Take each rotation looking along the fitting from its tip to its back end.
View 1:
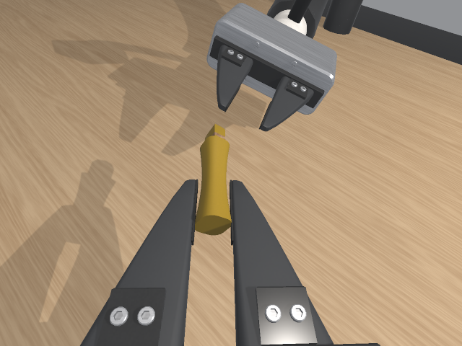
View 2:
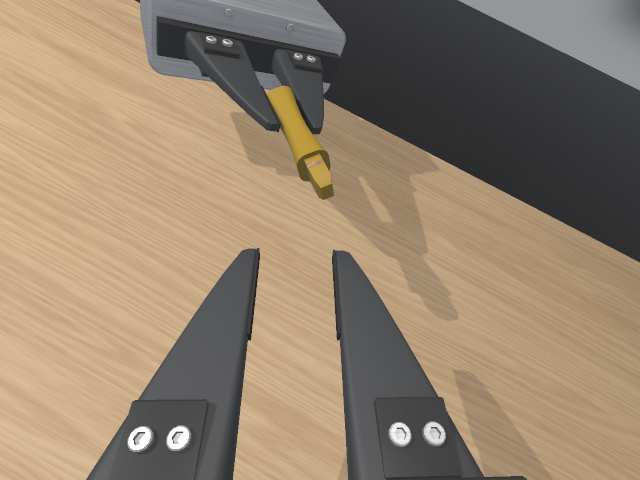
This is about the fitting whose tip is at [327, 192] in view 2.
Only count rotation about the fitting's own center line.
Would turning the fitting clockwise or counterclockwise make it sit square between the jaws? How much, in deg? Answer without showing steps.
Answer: clockwise, 29 degrees
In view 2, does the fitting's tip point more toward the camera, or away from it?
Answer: toward
